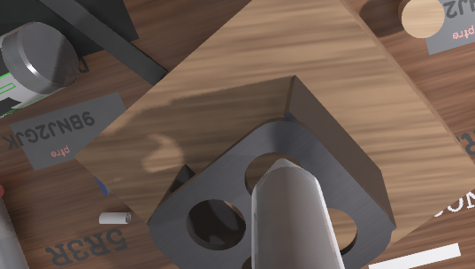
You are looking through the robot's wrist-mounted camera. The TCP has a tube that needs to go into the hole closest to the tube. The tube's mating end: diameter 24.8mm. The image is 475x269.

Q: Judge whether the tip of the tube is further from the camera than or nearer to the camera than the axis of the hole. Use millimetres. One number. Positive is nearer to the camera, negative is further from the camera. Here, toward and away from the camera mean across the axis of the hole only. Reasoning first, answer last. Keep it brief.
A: Leading end at (282, 165), hole at (275, 180)
Gap along the axis ≈ 2.2 mm
Pushed straight in, it lands at (282, 162)
Its miss has a component of 18.7 px nearer to the camera
Scale that way ≈ 2.16 px/mm
Offset = 18.7 / 2.16 = 8.7 mm
So: +8.7
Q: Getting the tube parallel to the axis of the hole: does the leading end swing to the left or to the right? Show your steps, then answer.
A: Leading end at (282, 165)
50 mm back along its center line: (295, 255)
If it were straight, that would be at (266, 256)
The difference has a component of 28.6 px to the right
At about 3.5 px/mm, that's 28.6 / 3.5 = 8.2 mm
Its rear end leans asin(8.2 / 50) = 9° that way, so its leading end points to the left
So: Right
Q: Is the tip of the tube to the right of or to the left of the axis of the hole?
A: Right
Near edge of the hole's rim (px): (280, 152)
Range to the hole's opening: 17.6 cm
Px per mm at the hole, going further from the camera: 2.1
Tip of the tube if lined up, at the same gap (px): (274, 183)
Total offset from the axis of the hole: 8.8 mm
